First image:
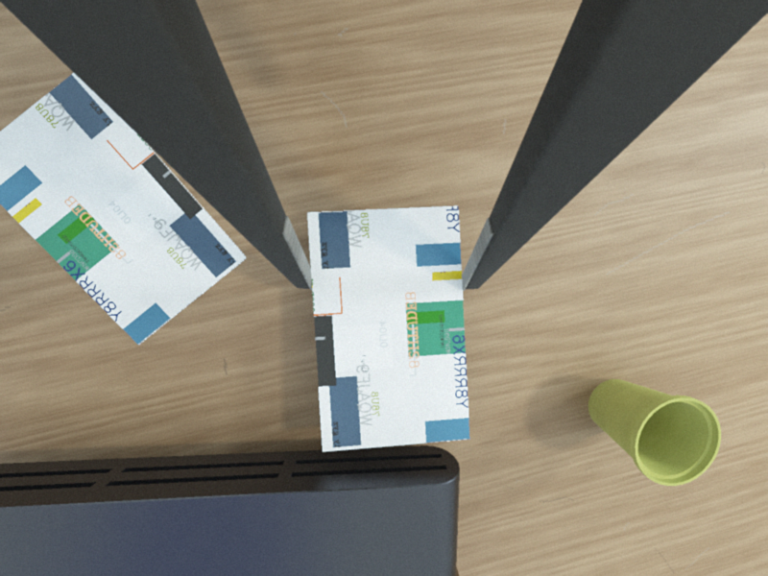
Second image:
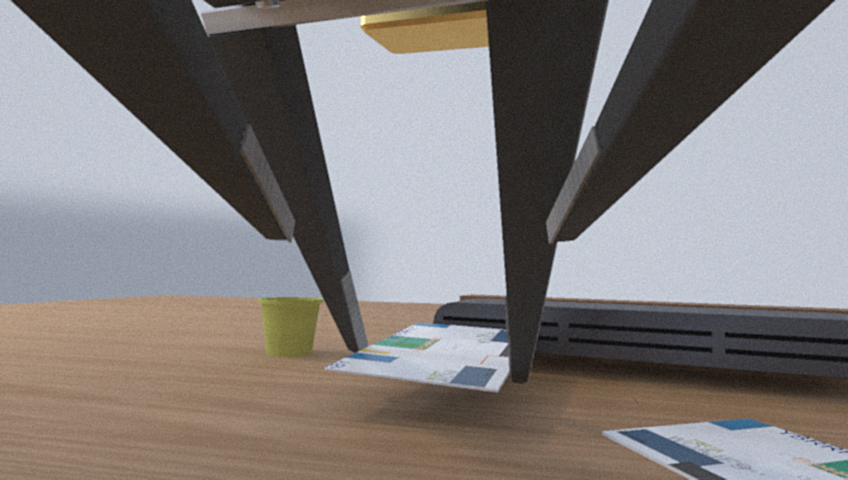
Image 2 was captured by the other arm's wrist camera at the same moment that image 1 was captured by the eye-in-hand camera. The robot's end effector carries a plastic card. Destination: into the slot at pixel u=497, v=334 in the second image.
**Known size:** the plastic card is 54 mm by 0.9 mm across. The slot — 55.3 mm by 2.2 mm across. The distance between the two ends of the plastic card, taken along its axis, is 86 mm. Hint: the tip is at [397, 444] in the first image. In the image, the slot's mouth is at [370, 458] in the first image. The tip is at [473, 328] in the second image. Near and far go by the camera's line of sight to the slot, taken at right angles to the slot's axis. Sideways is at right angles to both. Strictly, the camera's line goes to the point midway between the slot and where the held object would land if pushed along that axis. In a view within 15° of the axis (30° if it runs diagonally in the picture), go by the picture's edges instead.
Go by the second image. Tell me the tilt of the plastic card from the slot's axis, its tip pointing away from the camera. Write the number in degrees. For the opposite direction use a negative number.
+1.5
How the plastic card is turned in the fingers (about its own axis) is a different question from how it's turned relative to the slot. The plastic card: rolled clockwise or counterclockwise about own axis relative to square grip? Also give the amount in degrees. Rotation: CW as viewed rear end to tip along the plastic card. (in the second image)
Counterclockwise, 2.7 degrees
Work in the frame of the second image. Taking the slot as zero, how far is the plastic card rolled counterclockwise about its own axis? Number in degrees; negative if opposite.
-1.6
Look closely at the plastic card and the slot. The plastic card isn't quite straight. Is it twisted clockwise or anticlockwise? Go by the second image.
clockwise
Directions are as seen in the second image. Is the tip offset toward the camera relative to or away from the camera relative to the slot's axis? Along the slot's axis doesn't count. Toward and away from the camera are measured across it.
Away
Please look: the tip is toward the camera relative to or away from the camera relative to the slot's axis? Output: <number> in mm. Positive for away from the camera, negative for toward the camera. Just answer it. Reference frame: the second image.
+8
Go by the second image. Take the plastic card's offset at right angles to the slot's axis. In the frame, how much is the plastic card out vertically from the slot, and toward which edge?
7 mm, toward the top edge
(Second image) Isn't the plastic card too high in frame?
Yes
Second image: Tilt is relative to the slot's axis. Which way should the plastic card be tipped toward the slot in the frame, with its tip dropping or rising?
dropping
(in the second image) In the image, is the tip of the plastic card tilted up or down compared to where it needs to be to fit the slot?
up
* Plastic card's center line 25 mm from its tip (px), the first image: [393, 377]
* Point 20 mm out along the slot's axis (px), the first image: [370, 408]
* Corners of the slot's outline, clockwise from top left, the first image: [296, 460], [440, 453], [442, 457], [295, 464]
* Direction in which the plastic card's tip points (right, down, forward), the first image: [0.06, 1.00, 0.03]
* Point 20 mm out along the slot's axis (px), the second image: [486, 340]
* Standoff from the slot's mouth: 7 mm
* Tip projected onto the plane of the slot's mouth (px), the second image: [477, 326]
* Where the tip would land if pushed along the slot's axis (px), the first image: [396, 463]
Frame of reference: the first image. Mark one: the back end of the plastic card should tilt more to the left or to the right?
right
